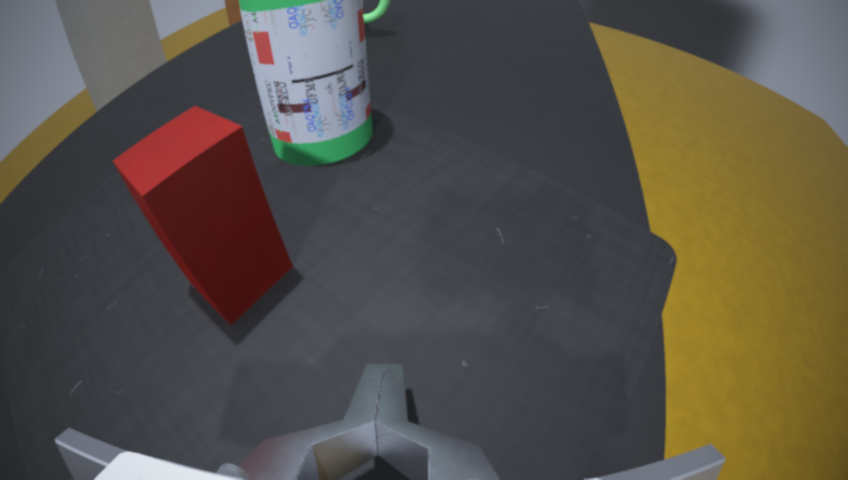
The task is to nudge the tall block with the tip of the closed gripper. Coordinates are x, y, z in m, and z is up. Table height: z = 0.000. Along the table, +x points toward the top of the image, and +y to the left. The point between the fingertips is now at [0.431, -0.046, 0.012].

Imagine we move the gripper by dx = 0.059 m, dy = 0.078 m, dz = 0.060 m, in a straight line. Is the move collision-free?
No

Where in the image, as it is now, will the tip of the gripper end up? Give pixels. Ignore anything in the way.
[164, 116]
